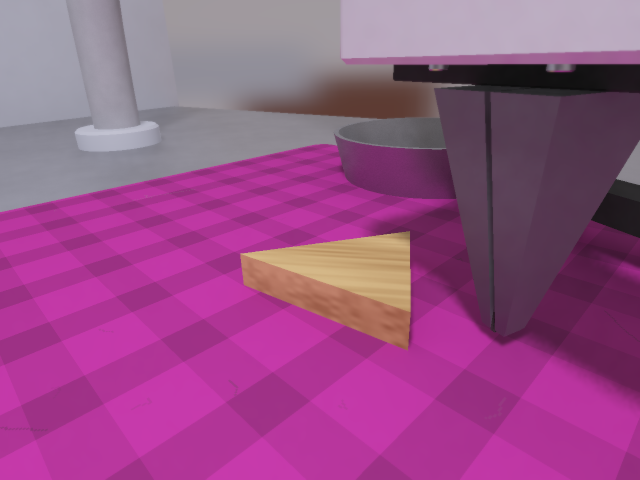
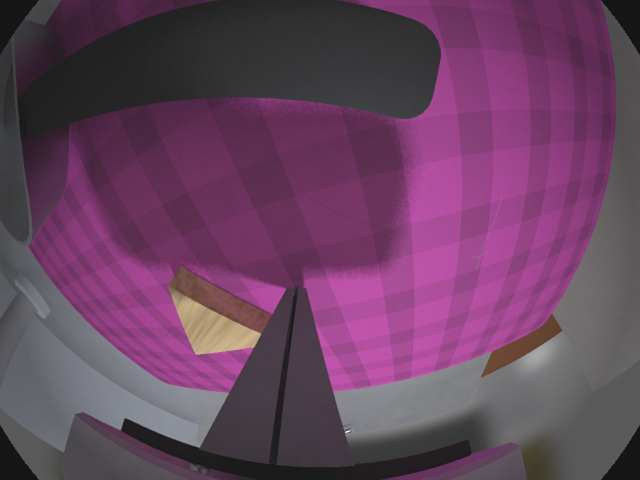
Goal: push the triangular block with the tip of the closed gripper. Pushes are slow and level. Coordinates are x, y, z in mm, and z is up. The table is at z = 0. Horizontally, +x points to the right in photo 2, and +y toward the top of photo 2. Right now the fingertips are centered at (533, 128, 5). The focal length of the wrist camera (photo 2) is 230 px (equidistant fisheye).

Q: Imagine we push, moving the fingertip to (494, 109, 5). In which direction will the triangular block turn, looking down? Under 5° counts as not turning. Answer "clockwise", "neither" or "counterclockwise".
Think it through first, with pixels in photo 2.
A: The push goes from (297, 293) to (229, 313).
In photo 2, it goes mostly left.
The center of mass is at (216, 323). Projected to the push's height, it's at (217, 319).
The push's line passes through the center of mass.
Pushing left, through the center of mass, slides it with almost no turn.
Answer: neither
